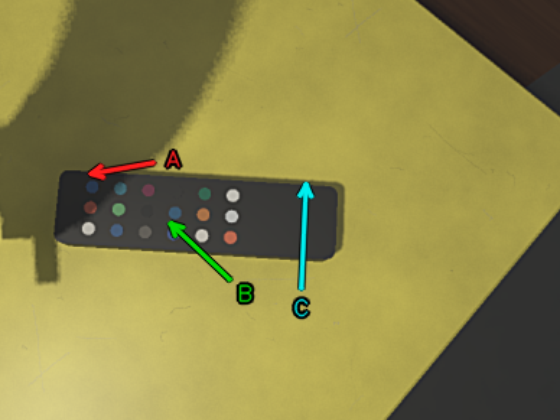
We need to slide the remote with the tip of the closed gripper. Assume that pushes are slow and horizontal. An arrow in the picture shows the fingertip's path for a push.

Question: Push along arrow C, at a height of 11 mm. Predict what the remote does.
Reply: It slides, and turns counterclockwise by about 25° (seen from above).

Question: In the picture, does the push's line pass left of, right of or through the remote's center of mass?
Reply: Right of it

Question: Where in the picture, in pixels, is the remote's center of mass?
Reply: (196, 216)

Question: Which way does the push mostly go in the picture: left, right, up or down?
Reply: up

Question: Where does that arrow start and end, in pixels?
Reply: From (301, 288) to (306, 184)
